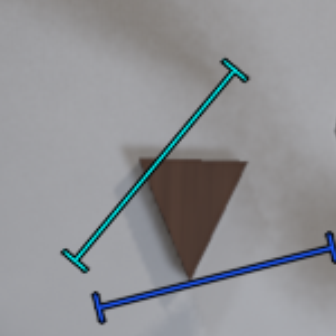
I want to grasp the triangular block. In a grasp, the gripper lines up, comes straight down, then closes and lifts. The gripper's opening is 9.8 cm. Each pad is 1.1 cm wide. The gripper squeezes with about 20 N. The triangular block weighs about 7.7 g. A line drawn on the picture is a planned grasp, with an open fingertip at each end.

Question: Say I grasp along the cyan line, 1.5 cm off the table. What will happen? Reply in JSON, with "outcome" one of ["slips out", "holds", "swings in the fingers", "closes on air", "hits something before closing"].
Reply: {"outcome": "closes on air"}
